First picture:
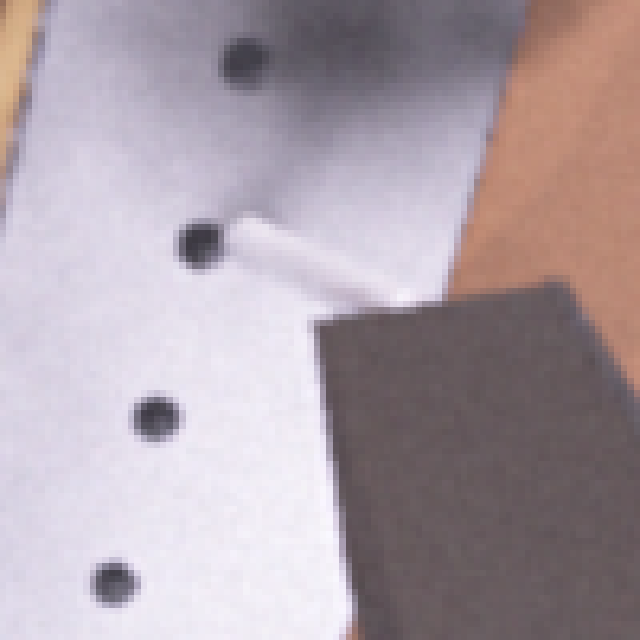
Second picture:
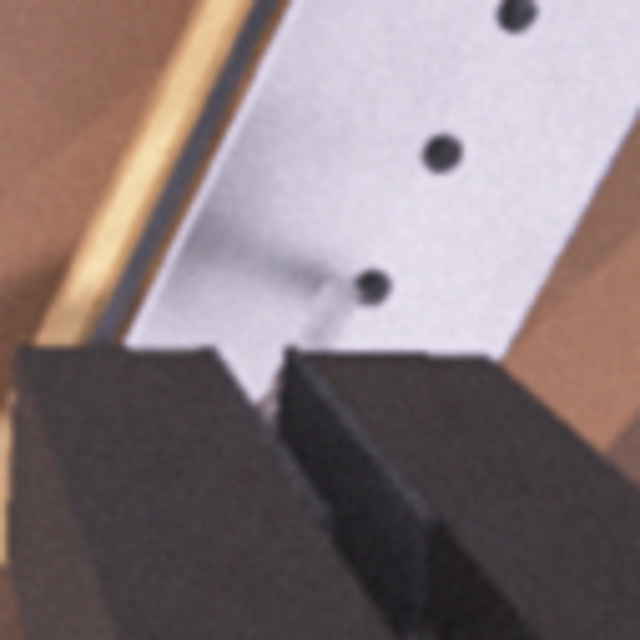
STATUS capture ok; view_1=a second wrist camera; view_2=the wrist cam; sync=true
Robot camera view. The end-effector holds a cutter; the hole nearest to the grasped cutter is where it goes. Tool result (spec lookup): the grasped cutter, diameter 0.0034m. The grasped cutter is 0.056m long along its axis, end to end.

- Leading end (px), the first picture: (245, 241)
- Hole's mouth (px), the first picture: (200, 246)
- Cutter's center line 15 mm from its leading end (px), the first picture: (339, 287)
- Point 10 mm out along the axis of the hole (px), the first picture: (208, 286)
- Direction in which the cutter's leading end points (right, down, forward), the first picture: [-0.36, -0.27, 0.89]
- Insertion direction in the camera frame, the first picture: [-0.02, -0.34, 0.94]
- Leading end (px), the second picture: (340, 293)
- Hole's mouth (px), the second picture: (371, 288)
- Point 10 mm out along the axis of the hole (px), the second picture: (402, 317)
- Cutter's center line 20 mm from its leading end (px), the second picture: (310, 351)
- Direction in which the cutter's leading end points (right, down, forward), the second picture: [0.33, -0.31, 0.89]
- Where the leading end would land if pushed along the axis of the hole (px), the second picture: (337, 290)
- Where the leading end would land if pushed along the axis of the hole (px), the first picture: (243, 236)

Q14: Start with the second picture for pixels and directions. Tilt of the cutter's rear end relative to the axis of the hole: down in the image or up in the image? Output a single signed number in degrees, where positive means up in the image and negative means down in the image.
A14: 0

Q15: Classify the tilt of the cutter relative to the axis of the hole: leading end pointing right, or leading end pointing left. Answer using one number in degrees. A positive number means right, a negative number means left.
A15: 20

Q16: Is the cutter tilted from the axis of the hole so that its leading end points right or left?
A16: Right

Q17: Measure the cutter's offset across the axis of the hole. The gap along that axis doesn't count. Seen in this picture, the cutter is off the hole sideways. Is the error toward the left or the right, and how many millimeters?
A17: Toward the left, 3.1 mm

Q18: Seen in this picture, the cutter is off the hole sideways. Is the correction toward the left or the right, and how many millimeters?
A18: Toward the right, 3.1 mm
